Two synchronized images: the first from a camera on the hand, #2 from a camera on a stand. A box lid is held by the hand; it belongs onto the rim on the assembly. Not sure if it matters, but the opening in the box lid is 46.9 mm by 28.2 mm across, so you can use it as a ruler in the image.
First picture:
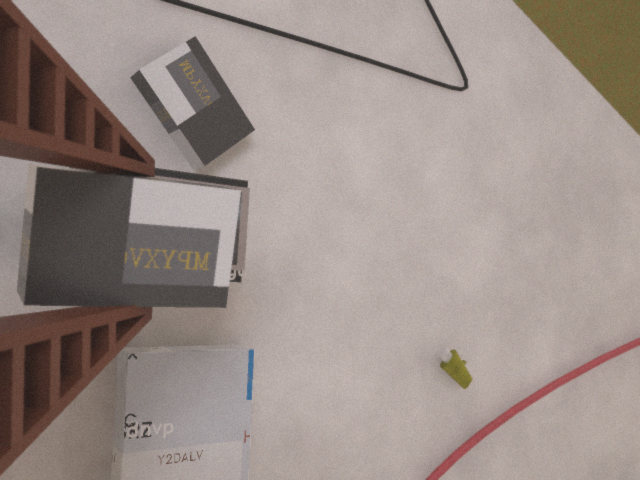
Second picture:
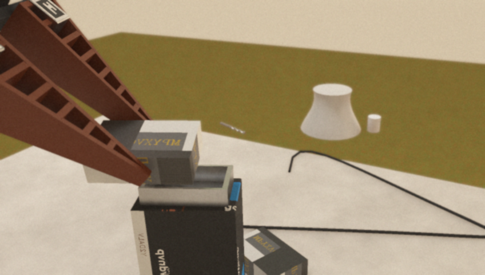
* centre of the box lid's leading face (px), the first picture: (124, 234)
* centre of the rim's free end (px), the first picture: (179, 222)
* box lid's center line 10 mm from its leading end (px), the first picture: (134, 240)
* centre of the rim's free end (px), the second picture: (187, 176)
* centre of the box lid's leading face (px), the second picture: (148, 163)
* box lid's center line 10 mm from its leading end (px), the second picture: (145, 147)
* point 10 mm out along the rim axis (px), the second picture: (185, 158)
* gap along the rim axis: 9.7 mm
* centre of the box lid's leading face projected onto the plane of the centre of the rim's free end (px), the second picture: (150, 180)
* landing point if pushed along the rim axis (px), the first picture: (116, 235)
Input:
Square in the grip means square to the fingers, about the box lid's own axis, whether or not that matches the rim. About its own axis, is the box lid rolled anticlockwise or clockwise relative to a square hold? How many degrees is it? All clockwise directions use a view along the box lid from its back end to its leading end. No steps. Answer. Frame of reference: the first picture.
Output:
3 deg clockwise
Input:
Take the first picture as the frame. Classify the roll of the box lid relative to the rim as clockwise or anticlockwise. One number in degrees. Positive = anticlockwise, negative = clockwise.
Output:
1
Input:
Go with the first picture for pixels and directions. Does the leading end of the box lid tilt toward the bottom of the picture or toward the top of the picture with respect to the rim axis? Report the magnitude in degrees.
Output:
10 deg up
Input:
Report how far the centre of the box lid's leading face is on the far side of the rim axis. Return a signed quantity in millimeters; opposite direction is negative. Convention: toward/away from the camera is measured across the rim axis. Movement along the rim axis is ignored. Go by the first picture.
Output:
-19.2
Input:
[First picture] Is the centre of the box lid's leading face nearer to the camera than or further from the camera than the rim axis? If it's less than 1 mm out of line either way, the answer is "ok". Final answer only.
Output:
nearer
